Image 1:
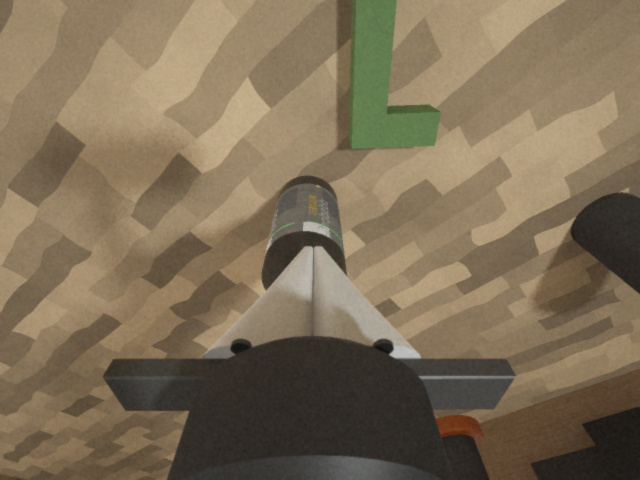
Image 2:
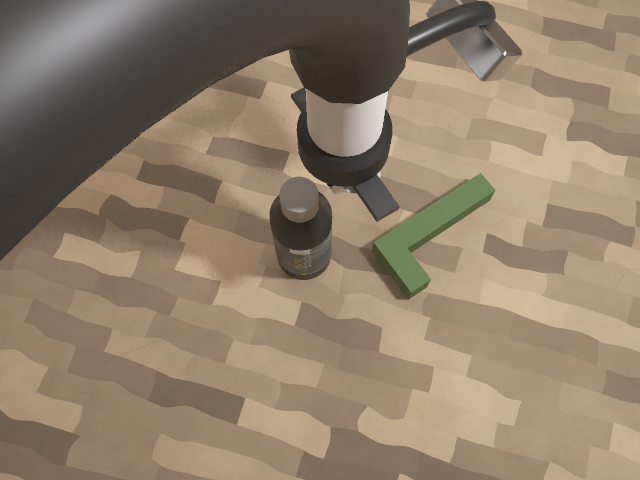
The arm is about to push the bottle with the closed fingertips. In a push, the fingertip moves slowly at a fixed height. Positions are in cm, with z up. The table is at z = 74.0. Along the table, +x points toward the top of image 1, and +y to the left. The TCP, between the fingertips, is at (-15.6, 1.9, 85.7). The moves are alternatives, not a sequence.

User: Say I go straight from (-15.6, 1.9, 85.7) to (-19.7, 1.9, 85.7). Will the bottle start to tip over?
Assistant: Yes.

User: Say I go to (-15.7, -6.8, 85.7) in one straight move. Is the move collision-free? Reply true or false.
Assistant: true

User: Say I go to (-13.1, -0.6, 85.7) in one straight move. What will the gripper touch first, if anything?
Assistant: Nothing
